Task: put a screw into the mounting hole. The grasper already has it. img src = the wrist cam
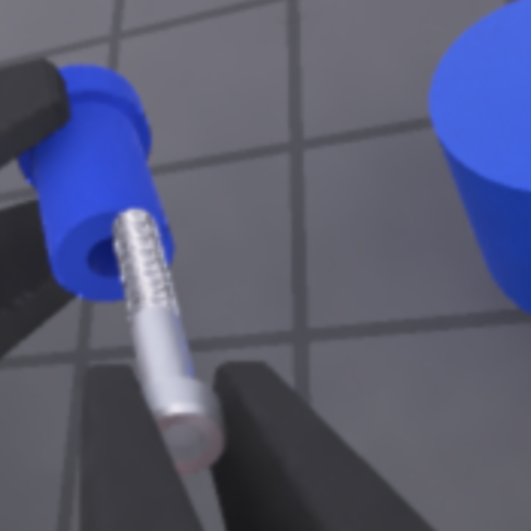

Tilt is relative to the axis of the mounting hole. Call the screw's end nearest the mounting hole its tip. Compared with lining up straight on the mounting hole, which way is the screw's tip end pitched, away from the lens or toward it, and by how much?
Away from the lens, 7°

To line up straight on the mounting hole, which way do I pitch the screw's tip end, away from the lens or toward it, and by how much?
Toward the lens, 7°

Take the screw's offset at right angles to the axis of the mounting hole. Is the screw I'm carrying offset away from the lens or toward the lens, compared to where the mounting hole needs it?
It's offset toward the lens.

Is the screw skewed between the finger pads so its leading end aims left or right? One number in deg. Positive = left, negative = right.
-4
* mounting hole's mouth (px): [112, 257]
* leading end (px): [134, 227]
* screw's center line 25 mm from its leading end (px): [176, 412]
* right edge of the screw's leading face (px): [156, 222]
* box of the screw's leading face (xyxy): [111, 208, 156, 246]
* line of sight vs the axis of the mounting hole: 40°
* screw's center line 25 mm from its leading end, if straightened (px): [198, 442]
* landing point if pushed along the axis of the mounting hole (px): [130, 216]
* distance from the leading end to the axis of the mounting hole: 4.9 mm
